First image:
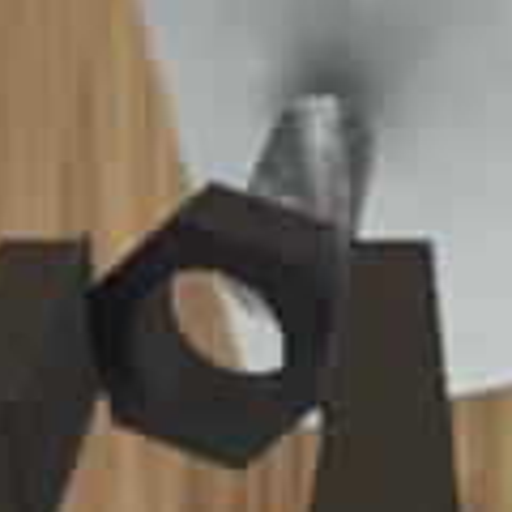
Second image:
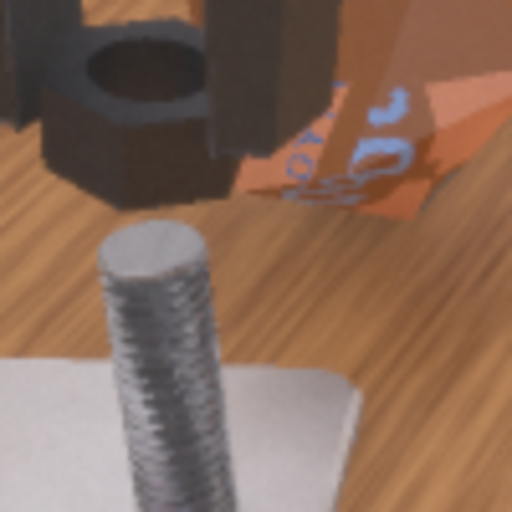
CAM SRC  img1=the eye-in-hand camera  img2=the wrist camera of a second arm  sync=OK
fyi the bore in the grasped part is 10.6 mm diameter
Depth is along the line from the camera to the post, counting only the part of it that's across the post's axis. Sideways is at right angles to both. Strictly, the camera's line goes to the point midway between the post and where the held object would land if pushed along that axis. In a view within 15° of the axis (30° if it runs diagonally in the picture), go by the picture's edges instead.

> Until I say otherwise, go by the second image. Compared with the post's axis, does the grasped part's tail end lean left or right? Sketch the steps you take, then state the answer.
Leading end at (148, 156)
10 mm back along its center line: (151, 53)
If it were straight, that would be at (133, 48)
The difference has a component of 16.7 px right
At about 12.17 px/mm, that's 16.7 / 12.17 = 1.4 mm
Its tail end leans asin(1.4 / 10) = 8° that way, so its leading end points left
Answer: Right
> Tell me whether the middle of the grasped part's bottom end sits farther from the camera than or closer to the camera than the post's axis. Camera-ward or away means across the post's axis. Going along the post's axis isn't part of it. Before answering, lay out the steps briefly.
The second image: leading end at (148, 156), post at (150, 246)
The first image: leading end at (244, 301), post at (282, 265)
Let g be the gap along the axis, d the offset away from the second image's camera, and s the offset to the right in the second image
s ≈ 0.8 mm
In the second image it looks 7.5 mm out along the axis: 0.87 g + 0.5 d = 7.5
In the first image it looks -1.7 mm across the axis (right is positive): 0.77 d - 0.64 s = -1.7
Solving: g = 9.5 mm, d = -1.5 mm
Answer: Closer
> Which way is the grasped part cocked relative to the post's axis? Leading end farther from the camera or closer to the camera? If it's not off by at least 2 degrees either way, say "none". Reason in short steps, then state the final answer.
If it were straight, the grasped part would be seen about 63° from end-on
It's seen about 57° from end-on
Its tail end leans 63 - 57 = 6° closer to the camera, so its leading end points farther from the camera
Answer: Farther
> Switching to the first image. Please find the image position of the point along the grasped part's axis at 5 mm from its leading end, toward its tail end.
(222, 327)
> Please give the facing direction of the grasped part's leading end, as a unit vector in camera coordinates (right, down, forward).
[0.17, -0.27, 0.95]
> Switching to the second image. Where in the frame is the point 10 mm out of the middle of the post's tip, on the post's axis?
(136, 145)
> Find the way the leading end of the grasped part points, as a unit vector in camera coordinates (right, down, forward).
[-0.06, 0.76, 0.65]
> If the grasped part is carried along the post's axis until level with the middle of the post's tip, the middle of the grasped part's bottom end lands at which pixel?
(161, 253)
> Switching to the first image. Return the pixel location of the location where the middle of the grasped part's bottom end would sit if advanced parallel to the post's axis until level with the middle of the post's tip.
(262, 255)
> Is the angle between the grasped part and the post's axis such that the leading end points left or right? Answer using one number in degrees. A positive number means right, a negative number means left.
9
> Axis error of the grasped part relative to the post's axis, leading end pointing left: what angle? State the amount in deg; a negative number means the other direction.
-9
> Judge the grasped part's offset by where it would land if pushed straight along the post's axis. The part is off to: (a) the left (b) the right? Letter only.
a
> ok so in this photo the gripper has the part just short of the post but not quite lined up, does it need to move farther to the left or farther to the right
farther to the right
